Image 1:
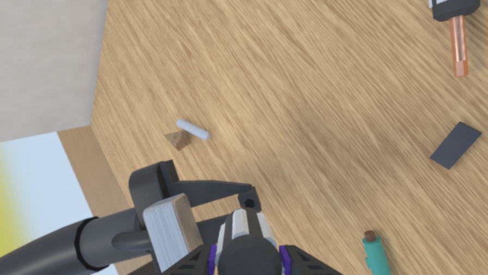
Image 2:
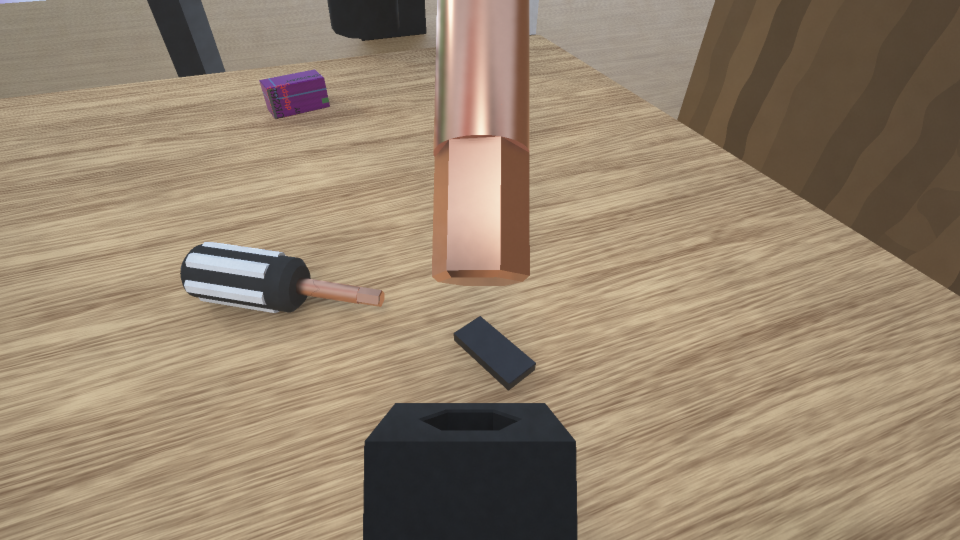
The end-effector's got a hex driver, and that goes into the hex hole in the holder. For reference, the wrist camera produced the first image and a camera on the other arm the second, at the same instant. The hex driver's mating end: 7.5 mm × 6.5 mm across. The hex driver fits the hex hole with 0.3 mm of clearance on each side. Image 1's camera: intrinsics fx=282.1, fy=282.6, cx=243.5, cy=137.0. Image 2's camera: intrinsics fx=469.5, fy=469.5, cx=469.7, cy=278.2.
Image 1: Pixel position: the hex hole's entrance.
(249, 204)
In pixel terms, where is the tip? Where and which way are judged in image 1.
(243, 211)
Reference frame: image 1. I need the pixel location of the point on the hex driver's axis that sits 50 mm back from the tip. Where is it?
(246, 236)
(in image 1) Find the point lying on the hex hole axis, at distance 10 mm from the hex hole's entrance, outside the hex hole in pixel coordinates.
(249, 207)
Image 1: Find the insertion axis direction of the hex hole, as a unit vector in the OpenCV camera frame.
[0.03, 0.01, 1.00]
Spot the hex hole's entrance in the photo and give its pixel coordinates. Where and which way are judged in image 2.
(470, 418)
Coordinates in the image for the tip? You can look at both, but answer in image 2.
(479, 282)
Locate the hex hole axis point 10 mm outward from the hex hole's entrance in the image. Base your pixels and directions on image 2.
(470, 299)
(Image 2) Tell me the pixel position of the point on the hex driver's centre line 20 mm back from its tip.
(482, 36)
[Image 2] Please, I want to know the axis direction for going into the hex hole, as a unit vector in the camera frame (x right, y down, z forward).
[0.00, 1.00, -0.07]
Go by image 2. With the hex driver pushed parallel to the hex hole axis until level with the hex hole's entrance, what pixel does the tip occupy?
(480, 432)
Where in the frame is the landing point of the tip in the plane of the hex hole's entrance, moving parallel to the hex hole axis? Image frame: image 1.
(244, 207)
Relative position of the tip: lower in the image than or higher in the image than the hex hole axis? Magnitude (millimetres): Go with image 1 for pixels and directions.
lower, 2.1 mm
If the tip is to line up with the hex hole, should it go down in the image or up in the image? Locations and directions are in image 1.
up
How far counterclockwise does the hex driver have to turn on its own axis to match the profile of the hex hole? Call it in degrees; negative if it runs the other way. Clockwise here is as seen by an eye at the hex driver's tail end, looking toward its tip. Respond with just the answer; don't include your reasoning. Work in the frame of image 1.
9
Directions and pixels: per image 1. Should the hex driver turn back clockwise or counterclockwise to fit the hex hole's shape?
counterclockwise
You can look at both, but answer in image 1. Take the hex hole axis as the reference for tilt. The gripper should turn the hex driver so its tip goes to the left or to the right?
So the tip goes to the right.
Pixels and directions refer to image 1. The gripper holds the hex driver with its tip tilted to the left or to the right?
The tip is tilted to the left.
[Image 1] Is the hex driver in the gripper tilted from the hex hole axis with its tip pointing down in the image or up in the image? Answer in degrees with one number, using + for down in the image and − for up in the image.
0
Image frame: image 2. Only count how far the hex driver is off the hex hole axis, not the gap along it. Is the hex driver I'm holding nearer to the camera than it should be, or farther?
It's nearer than it should be.
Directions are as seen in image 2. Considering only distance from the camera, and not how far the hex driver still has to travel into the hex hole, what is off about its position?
It is too close to the camera
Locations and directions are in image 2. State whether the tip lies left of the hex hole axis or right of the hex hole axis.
right
